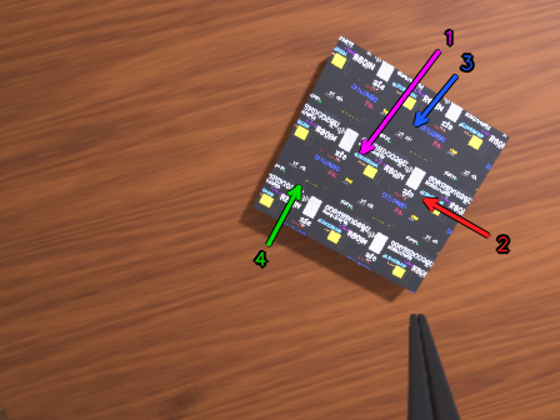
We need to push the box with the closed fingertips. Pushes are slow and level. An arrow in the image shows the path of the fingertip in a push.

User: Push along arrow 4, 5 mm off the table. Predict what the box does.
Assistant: It slides, and turns clockwise by about 10° (seen from above).
